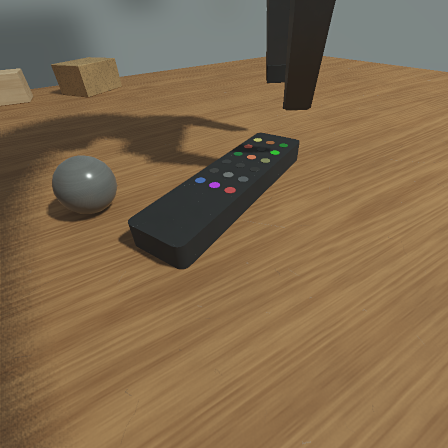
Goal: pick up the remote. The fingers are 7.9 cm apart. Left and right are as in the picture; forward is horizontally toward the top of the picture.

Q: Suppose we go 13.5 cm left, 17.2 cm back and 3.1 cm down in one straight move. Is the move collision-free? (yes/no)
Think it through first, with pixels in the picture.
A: Path of the gripper's tip: (284, 93) to (10, 302)
Height above the table: 5.0 cm to 1.9 cm
Nothing is in the way.
Answer: yes
